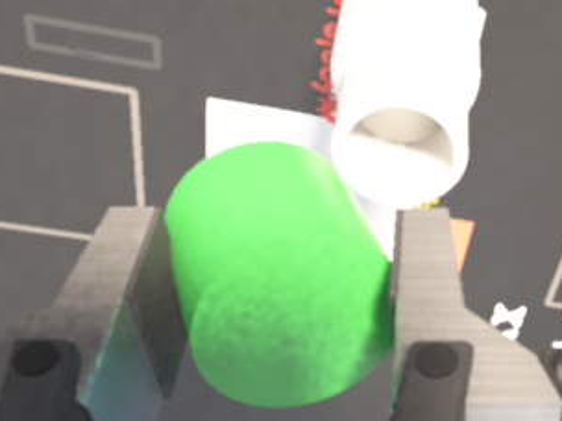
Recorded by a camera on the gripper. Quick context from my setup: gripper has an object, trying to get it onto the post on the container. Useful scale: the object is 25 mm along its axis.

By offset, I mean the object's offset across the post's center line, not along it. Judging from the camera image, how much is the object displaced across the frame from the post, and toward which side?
19 mm toward the left
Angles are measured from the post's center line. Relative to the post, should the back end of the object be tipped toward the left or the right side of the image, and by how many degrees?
Toward the left side, 20 degrees
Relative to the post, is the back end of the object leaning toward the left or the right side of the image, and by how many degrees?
Toward the right side, 20 degrees
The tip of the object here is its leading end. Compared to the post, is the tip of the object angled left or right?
Left.
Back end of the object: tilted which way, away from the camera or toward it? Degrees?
Toward the camera, 11°
